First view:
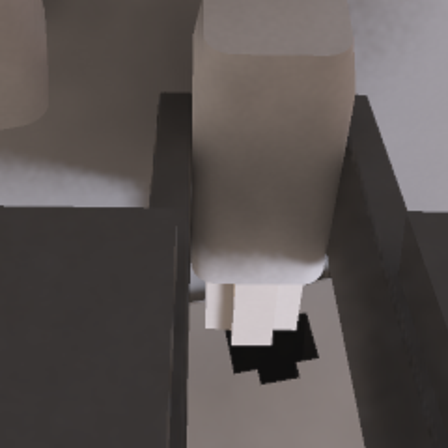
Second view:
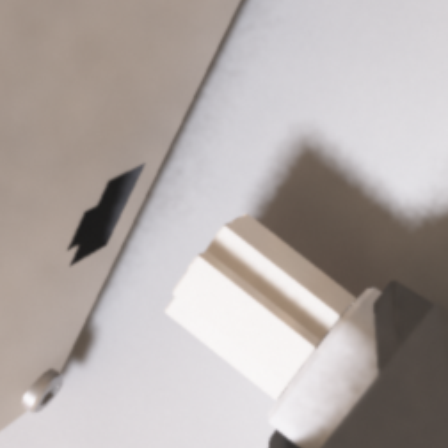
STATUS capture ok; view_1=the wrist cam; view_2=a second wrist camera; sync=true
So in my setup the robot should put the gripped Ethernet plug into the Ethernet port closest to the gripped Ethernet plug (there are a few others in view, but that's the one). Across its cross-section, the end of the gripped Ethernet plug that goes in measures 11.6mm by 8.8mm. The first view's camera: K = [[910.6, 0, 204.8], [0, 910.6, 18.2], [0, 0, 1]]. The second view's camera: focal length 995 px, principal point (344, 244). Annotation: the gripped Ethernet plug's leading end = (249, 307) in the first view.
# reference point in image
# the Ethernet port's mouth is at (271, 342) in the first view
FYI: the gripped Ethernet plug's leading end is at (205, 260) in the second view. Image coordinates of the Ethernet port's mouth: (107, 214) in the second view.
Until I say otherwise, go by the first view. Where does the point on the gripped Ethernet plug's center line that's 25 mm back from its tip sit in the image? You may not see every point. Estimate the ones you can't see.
(260, 187)
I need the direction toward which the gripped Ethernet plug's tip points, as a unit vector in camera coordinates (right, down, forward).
[-0.02, 0.75, 0.66]
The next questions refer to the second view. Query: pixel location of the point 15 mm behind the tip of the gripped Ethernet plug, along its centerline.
(318, 350)
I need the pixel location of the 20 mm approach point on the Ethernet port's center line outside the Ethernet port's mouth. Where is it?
(255, 323)
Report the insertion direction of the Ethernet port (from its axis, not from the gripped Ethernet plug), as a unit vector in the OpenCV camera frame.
[-0.81, -0.58, 0.12]
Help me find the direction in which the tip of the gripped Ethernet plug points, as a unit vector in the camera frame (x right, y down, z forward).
[-0.79, -0.61, 0.08]
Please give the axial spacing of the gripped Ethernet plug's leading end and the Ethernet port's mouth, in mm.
12
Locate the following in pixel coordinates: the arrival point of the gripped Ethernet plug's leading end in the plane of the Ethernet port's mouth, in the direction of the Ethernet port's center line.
(113, 193)
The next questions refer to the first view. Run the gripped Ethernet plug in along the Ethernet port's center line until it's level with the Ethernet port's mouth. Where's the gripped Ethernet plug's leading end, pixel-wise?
(249, 352)
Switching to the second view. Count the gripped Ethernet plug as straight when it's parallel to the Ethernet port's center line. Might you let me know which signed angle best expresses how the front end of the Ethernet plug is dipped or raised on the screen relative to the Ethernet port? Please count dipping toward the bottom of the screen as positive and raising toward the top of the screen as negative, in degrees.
-2°
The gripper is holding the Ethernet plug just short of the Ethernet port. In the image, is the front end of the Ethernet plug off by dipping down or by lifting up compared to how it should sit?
up
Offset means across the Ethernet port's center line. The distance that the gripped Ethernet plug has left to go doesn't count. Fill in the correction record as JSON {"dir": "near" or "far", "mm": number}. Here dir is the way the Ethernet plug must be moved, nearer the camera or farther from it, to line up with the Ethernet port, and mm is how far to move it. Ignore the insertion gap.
{"dir": "far", "mm": 3}
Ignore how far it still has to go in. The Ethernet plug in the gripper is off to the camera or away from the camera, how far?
To the camera, 3 mm.
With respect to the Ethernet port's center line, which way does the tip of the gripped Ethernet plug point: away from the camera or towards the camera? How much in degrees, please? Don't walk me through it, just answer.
3 degrees towards
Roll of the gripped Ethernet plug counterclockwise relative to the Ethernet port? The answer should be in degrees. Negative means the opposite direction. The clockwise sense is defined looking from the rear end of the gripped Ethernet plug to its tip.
-10
